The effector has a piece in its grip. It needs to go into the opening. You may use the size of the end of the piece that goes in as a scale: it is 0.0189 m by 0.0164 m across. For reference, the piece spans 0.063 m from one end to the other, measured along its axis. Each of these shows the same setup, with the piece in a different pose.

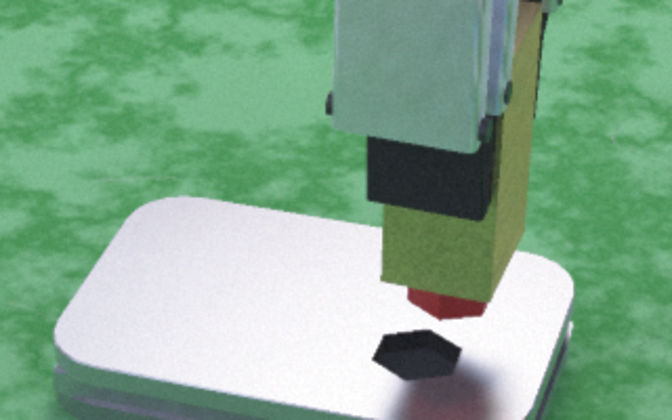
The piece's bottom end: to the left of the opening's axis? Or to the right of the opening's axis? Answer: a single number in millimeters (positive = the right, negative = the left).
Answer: +6.4
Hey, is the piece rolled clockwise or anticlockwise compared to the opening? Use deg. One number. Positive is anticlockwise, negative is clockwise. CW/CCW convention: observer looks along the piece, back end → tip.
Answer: -1.6
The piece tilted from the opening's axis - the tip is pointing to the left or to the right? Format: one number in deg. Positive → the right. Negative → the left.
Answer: -0.4
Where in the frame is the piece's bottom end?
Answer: (451, 297)

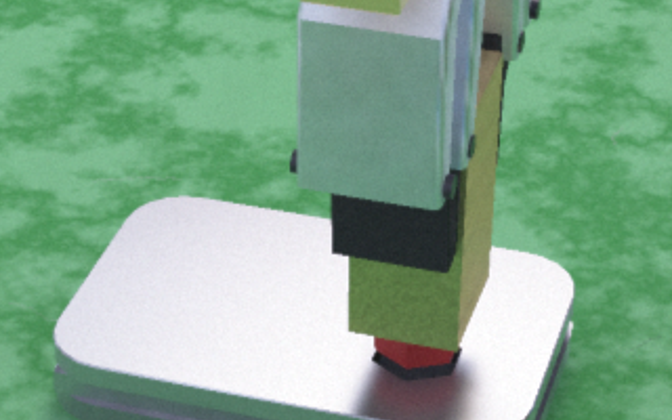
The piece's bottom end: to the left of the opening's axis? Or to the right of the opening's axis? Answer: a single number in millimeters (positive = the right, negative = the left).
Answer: 0.0
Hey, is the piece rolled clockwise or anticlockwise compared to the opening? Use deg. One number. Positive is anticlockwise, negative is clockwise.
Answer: 0.0
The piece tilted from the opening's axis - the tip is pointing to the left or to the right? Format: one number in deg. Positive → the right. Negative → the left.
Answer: 0.0
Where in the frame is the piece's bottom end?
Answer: (417, 344)

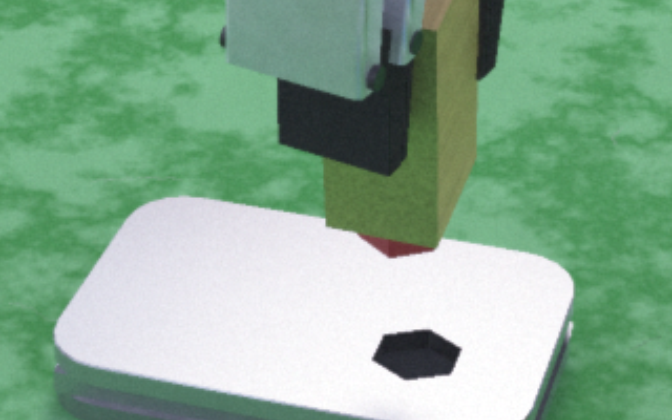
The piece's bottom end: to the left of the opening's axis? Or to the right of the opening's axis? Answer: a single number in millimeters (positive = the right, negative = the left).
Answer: -4.0
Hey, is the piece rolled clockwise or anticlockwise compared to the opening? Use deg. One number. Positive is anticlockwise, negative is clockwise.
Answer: -1.9
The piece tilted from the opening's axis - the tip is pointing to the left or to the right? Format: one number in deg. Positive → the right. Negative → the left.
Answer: +2.2
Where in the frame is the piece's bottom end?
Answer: (402, 229)

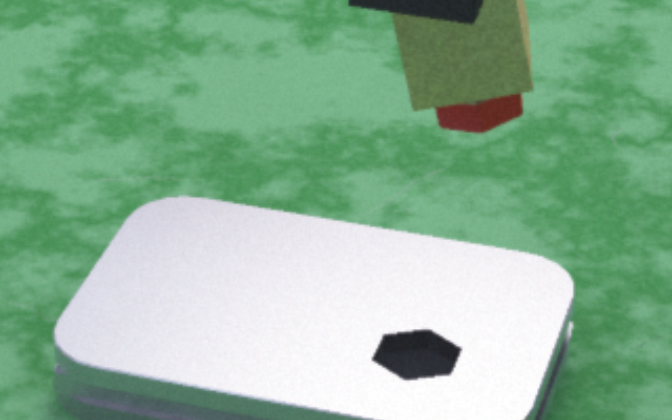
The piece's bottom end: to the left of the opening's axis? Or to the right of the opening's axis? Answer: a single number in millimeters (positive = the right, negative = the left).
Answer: +10.3
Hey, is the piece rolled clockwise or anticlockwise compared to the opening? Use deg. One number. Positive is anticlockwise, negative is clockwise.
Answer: +14.2
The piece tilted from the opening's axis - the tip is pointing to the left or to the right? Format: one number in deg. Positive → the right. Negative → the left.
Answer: +13.0
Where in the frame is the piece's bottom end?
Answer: (481, 110)

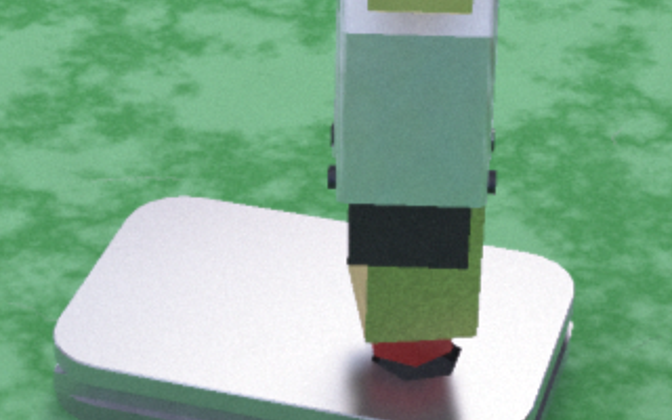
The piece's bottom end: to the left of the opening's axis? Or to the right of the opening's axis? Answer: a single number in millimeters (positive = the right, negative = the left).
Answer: -1.7
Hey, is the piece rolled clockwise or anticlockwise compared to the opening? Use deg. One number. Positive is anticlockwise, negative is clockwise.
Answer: +23.1
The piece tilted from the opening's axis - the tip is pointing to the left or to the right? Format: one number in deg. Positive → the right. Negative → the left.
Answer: 0.0
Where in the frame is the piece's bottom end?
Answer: (409, 341)

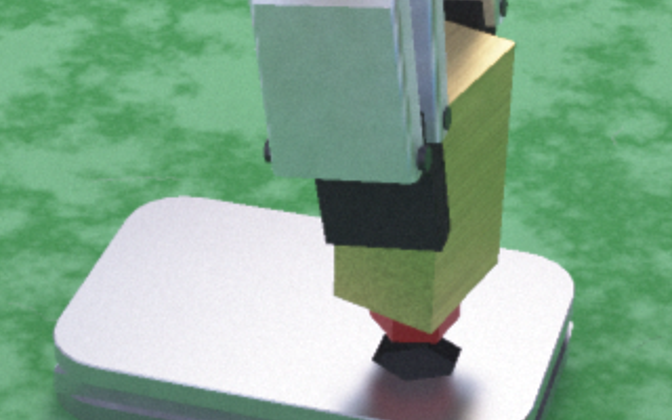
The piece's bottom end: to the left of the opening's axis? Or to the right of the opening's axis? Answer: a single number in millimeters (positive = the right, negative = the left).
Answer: -0.9
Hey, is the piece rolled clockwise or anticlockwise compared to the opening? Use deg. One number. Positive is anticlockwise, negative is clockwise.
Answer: -15.1
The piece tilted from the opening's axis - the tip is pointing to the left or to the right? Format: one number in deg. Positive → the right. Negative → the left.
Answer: -0.4
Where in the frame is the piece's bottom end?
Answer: (414, 318)

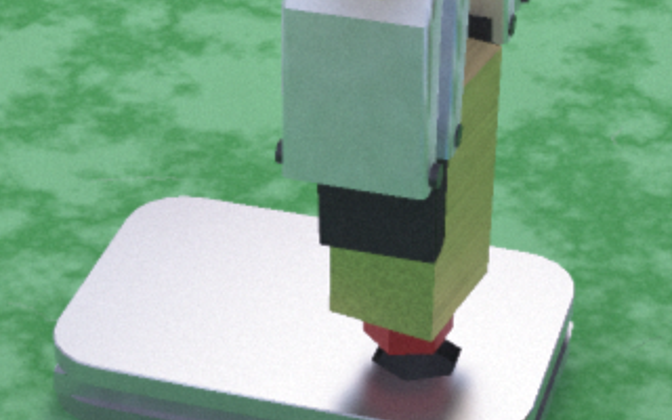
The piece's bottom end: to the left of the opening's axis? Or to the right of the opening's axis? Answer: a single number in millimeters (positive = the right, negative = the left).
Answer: -2.1
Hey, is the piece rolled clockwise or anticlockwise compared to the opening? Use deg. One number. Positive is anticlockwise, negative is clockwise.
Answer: -10.3
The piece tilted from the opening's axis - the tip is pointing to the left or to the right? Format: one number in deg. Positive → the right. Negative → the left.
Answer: 0.0
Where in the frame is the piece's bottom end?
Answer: (407, 332)

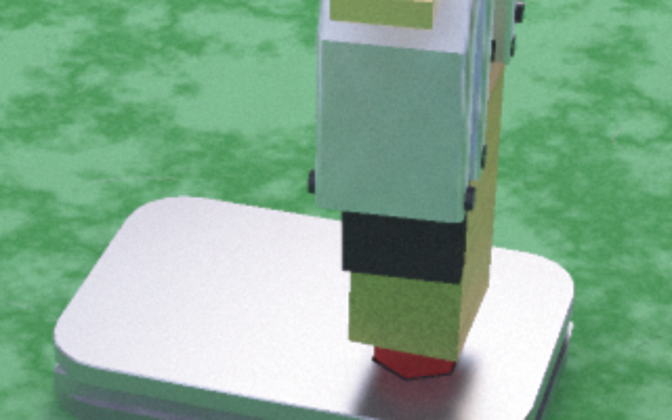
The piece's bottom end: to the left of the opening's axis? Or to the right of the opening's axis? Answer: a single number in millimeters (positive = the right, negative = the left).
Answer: +0.1
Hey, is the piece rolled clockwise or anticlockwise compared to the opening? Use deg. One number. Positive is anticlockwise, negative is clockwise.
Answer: 0.0
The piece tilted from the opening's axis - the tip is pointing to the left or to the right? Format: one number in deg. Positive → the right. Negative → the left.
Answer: -0.4
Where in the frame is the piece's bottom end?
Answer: (417, 353)
